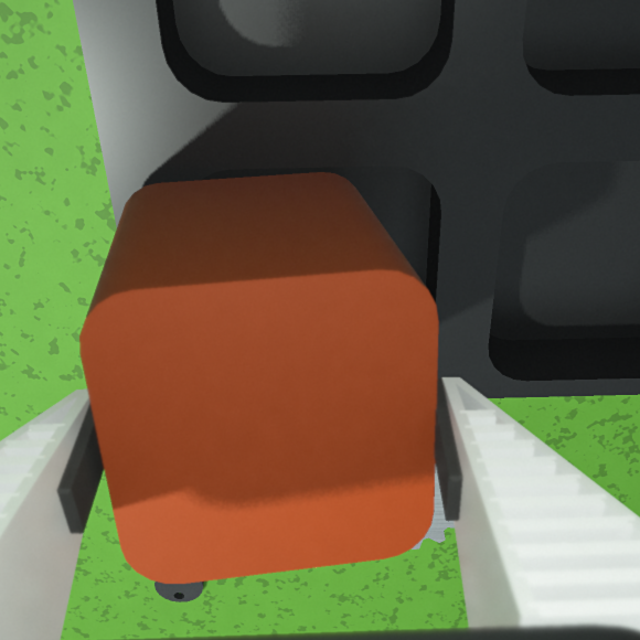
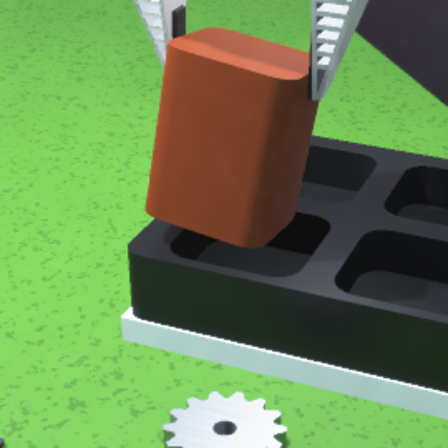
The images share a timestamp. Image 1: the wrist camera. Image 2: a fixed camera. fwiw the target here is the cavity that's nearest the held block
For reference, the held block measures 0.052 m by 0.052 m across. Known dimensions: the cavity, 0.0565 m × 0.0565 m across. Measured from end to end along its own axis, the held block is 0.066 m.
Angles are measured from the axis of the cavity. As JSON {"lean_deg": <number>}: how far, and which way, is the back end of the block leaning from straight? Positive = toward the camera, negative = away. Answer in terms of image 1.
{"lean_deg": 9}
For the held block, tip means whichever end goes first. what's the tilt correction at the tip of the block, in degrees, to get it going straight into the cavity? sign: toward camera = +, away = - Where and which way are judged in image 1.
+9°
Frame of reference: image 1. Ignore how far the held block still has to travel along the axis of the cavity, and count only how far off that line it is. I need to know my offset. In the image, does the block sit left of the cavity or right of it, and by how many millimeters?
Left of it, 14.6 mm
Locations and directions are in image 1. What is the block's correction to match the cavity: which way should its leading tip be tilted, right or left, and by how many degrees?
Right, 6 degrees
